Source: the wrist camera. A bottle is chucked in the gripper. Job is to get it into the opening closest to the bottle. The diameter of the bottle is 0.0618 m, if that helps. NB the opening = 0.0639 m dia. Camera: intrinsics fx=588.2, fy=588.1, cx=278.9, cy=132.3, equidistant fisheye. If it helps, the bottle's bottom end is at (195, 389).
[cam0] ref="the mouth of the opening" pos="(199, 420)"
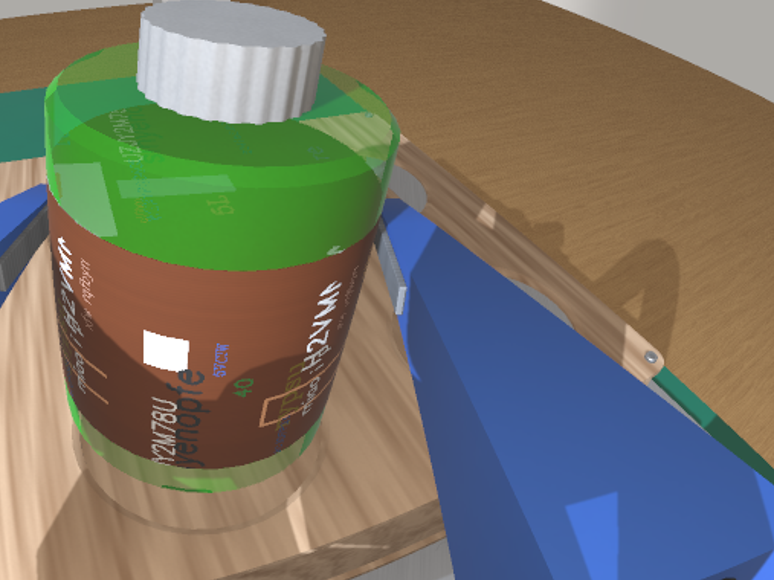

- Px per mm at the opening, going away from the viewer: 3.0
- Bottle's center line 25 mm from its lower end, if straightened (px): (188, 317)
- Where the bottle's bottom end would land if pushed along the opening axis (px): (199, 424)
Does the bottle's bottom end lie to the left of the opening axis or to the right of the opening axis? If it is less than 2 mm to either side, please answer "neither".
neither
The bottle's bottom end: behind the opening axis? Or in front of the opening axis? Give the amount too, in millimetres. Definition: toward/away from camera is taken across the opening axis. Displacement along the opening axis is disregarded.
1 mm in front
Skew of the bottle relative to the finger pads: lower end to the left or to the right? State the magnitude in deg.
6.2 deg left
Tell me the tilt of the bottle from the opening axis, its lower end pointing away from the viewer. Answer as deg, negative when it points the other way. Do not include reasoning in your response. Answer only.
-1.2
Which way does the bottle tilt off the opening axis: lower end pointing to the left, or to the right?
Left
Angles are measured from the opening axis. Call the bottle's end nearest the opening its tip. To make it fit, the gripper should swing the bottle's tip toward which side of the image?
Right
